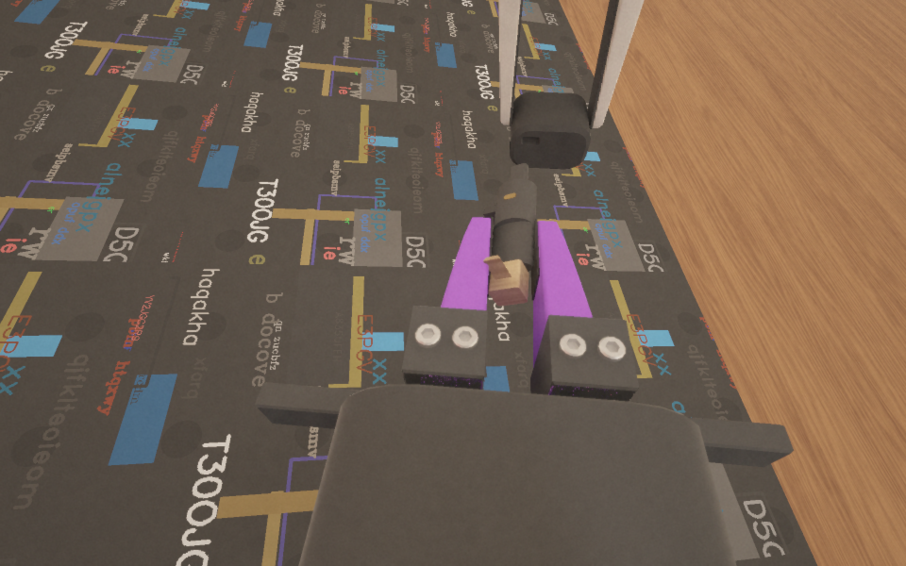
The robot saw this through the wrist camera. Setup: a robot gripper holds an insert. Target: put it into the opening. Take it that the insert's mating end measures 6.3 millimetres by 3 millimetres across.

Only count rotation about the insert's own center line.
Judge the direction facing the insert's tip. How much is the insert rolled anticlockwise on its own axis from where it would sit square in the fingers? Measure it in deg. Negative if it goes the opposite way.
-26
